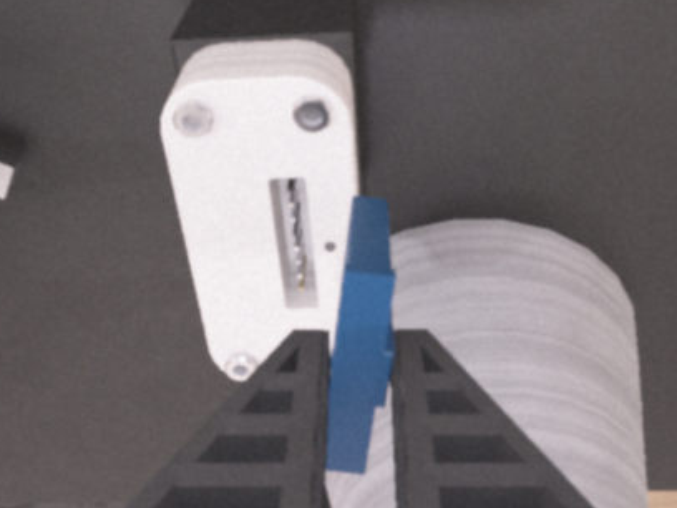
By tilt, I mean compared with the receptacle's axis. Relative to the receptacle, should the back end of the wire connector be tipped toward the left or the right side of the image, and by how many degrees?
Toward the right side, 2 degrees

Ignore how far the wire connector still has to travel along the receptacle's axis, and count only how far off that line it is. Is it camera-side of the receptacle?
Yes.

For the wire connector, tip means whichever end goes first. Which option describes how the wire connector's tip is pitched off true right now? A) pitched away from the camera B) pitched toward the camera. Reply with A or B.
A

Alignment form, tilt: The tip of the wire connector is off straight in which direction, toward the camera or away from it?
The tip is off straight by 13° away from the camera.

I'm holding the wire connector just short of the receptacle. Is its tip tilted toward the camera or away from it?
Away from the camera.

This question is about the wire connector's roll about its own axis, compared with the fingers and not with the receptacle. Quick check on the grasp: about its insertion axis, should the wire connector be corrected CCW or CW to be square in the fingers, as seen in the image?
CCW

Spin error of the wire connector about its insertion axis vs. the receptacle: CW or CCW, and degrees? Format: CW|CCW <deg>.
CW 10

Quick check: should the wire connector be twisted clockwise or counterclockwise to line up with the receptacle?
counterclockwise

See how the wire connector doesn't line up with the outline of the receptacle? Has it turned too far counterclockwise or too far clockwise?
clockwise

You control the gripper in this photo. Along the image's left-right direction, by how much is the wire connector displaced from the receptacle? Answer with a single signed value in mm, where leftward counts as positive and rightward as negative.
-10.5 mm

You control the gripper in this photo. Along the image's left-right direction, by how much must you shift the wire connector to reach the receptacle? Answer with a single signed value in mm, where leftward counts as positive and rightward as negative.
+10.5 mm

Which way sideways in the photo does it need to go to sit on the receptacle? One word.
left
